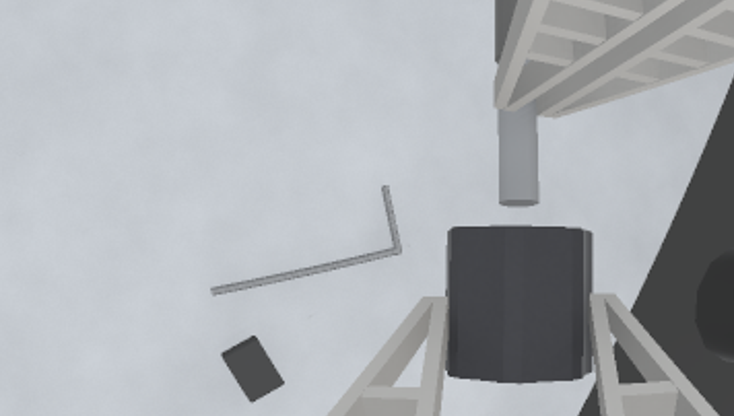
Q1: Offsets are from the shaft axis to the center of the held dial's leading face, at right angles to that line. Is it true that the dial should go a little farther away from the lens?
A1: Yes
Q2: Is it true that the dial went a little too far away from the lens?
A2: No
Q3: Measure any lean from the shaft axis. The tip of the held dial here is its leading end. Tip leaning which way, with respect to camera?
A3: Toward the camera.
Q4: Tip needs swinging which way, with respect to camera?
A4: Away from the camera.
